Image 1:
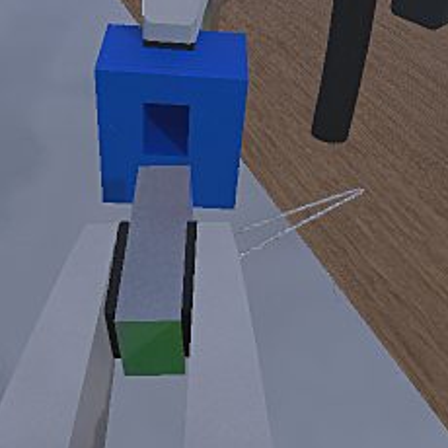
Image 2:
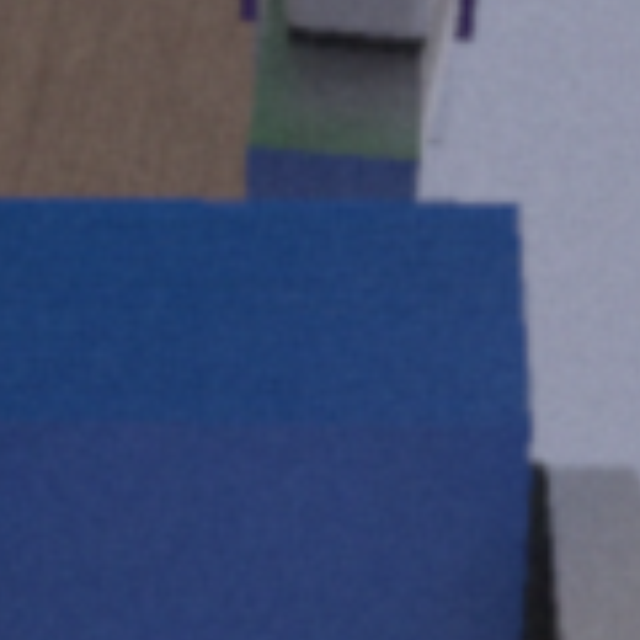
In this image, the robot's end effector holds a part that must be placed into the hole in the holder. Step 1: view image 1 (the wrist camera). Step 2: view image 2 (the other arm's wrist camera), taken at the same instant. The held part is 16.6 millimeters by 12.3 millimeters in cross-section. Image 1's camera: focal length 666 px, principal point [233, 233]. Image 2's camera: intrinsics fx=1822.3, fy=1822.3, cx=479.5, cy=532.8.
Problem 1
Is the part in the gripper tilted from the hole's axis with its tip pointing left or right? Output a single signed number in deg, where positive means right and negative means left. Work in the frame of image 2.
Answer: 0
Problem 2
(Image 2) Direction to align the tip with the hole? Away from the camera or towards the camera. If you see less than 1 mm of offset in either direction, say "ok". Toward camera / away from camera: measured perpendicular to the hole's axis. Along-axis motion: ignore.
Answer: Away
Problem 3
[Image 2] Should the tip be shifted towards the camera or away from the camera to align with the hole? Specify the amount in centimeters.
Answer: 0.21 cm away
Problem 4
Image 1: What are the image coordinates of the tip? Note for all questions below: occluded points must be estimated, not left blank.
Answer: [167, 193]
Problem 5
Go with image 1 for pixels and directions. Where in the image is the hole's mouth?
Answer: [166, 130]
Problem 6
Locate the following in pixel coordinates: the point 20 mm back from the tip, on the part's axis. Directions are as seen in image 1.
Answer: [161, 248]
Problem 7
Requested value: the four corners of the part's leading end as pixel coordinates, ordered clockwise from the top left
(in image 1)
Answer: [138, 166], [190, 165], [193, 218], [145, 219]
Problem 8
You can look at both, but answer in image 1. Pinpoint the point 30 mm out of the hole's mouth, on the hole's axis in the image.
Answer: [158, 197]
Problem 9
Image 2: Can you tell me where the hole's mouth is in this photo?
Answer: [309, 411]
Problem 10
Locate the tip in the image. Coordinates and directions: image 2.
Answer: [330, 208]
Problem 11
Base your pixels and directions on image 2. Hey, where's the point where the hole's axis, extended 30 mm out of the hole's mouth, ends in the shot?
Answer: [324, 220]
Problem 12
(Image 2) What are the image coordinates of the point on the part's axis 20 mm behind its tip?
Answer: [338, 104]
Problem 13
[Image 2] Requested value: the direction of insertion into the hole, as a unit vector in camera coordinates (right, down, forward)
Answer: [0.02, 0.68, -0.73]
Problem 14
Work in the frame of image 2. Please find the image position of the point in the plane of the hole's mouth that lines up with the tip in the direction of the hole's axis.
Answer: [316, 392]
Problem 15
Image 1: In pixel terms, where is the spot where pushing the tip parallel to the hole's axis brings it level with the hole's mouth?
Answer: [173, 129]
